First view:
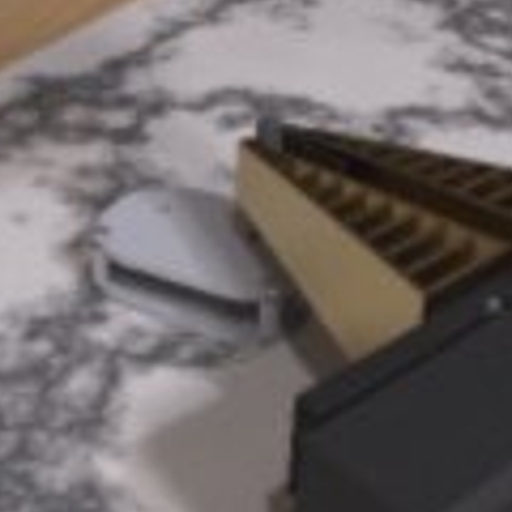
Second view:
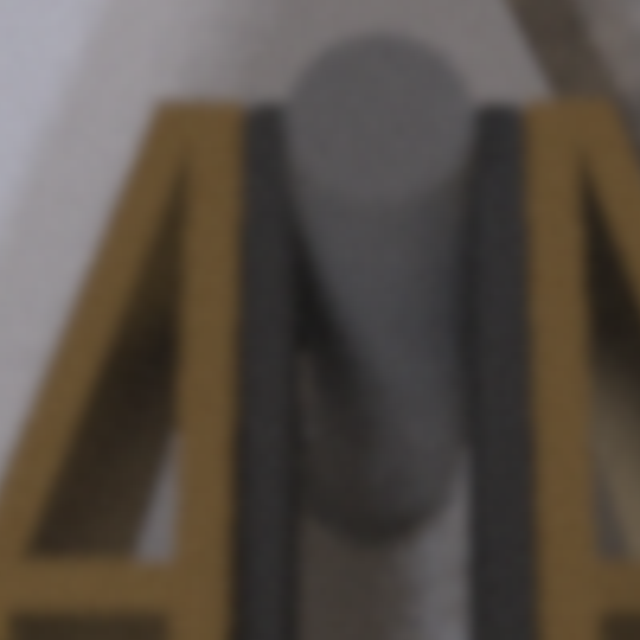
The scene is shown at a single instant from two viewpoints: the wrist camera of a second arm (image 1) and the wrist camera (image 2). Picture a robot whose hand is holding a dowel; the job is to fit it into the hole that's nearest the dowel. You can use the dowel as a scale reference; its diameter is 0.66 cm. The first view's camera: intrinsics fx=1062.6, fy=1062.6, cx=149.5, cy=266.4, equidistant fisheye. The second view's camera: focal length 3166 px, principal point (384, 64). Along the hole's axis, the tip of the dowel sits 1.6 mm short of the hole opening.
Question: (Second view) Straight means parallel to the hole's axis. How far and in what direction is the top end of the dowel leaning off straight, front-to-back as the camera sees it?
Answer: 2° toward the camera
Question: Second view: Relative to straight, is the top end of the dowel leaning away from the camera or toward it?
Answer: It leans 2 degrees toward the camera.
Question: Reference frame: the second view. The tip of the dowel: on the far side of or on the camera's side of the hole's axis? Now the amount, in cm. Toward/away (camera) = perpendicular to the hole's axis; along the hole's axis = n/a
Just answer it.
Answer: 0.0 cm
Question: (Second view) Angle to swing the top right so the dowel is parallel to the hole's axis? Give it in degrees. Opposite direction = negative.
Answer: 1
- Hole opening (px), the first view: (260, 237)
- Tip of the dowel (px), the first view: (263, 231)
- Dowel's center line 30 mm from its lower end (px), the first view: (268, 132)
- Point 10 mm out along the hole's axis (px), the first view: (261, 205)
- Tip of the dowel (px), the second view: (388, 448)
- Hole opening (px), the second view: (370, 461)
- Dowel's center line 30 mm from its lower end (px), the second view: (380, 157)
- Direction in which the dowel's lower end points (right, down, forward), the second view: [0.01, 0.46, 0.89]
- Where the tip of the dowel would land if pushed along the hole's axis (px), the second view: (388, 461)
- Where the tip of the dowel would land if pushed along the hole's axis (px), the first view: (262, 236)
